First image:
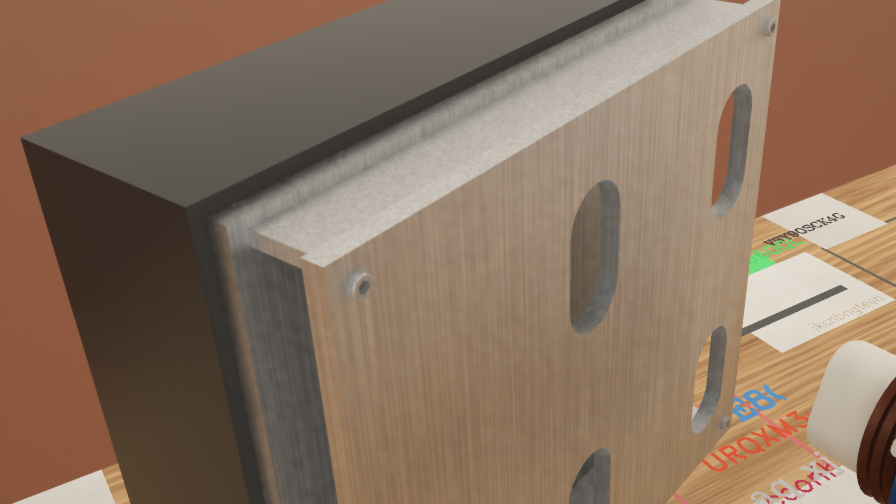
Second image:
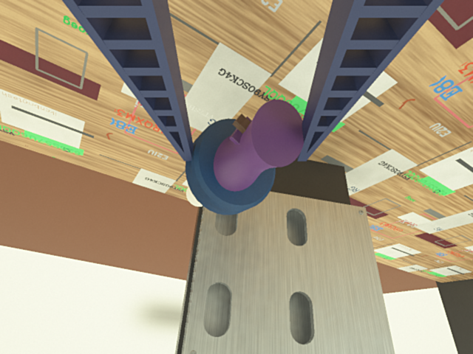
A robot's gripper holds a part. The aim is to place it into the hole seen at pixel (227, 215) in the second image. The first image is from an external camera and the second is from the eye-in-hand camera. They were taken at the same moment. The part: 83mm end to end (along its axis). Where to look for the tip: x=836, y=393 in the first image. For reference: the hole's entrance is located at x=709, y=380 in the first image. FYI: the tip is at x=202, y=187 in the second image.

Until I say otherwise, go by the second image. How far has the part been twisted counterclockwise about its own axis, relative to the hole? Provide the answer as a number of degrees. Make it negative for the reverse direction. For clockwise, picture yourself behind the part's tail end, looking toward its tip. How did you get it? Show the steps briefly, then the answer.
Across its tip, its midline runs from x=193, y=180 to x=211, y=194
Matched to the hole, that would run from x=192, y=184 to x=212, y=190
So it's rolled about 24° clockwise
Answer: -24
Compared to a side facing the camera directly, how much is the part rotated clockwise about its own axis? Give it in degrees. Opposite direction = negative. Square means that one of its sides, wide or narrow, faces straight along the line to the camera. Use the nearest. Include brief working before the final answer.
Across its tip, its midline runs from x=193, y=180 to x=211, y=194
Square to the camera, that would run from x=195, y=178 to x=209, y=196
So it's rolled about 16° counterclockwise
Answer: -16
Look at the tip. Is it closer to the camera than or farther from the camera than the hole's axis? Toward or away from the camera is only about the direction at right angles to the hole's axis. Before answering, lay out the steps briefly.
The second image: tip at x=202, y=187, hole at x=227, y=215
The first image: tip at x=836, y=393, hole at x=709, y=380
Let g be the gap along the axis, d the offset away from the second image's camera, and s the offset to the right in the second image
s ≈ -23.3 mm
In the second image it looks 10.3 mm out along the axis: 0.43 g + 0.9 d + 0.12 s = 10.3
In the first image it looks 30.8 mm out along the axis: 0.95 g + 0.15 d - 0.28 s = 30.8
Solving: g = 25.2 mm, d = 2.5 mm
Answer: farther
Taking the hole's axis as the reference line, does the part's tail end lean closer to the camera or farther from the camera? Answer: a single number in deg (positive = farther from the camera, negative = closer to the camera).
-2
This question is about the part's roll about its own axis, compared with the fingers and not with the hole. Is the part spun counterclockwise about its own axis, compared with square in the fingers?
no
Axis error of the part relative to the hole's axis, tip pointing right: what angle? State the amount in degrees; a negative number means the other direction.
-20
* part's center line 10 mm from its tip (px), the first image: x=868, y=410
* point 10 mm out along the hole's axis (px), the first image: x=745, y=395
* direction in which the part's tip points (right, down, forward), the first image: [-0.50, -0.32, 0.80]
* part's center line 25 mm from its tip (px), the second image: x=219, y=175
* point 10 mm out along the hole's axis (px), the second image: x=229, y=210
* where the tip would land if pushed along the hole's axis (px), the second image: x=198, y=203
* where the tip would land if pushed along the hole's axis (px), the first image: x=745, y=359
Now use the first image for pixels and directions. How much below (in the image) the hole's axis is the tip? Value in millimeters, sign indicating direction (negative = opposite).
-8.7
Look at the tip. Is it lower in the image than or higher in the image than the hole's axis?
higher
